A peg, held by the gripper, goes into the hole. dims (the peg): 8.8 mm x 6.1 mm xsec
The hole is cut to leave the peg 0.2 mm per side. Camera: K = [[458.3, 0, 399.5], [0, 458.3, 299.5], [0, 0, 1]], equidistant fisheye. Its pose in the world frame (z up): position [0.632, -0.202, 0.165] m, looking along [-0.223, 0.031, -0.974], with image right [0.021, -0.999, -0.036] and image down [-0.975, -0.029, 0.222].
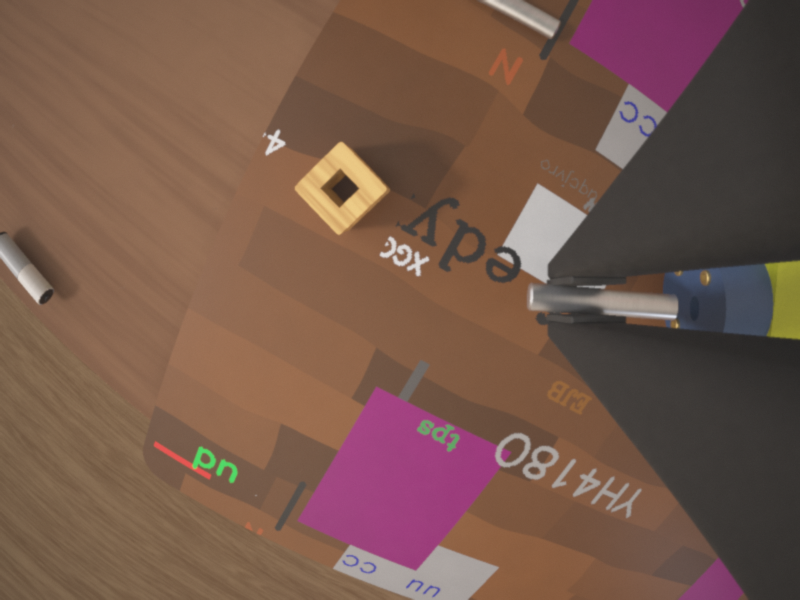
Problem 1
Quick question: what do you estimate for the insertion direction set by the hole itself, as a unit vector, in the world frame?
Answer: [0.09, -1.00, 0.00]
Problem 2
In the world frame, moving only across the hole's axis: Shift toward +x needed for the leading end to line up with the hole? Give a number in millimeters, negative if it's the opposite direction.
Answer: -1.8
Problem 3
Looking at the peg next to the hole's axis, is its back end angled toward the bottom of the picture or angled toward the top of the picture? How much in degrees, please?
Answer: 7 deg up
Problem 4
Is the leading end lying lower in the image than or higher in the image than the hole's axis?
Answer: higher
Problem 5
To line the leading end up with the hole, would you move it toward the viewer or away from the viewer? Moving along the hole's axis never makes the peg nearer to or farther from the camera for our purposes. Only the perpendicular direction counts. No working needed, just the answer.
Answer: away
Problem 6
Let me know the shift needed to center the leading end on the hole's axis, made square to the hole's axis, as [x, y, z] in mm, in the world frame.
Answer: [-1.8, -0.2, -2.9]
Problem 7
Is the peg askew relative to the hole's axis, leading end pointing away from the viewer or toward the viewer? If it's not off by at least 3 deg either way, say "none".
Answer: none
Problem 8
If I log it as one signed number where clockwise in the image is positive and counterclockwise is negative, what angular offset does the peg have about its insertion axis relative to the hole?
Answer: -13°
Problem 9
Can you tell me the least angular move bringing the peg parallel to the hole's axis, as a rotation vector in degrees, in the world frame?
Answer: [1, 0, 7]
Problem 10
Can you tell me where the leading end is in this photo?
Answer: (674, 307)
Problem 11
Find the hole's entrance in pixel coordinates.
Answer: (694, 308)
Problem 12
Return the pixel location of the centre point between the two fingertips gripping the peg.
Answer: (571, 299)
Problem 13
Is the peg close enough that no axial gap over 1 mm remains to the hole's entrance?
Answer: no
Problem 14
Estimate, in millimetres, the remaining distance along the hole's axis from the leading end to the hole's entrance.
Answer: 10.7 mm
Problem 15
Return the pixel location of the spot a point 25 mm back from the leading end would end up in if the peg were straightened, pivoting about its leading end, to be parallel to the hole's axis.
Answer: (611, 312)
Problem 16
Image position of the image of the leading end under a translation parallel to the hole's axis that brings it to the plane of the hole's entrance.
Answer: (699, 305)
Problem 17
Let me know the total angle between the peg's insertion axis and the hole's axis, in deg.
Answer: 8
